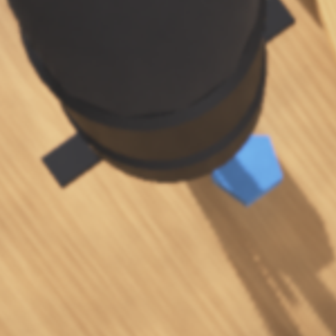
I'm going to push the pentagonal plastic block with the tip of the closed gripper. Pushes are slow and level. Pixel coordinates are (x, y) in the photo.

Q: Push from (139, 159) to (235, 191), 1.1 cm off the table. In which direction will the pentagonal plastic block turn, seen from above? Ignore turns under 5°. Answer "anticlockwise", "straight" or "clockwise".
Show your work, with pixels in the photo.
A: In the photo, it goes mostly right.
The center of mass is at (246, 168).
The push's line passes below the center of mass.
Pushing right, below the center of mass, turns it counterclockwise.
Answer: anticlockwise
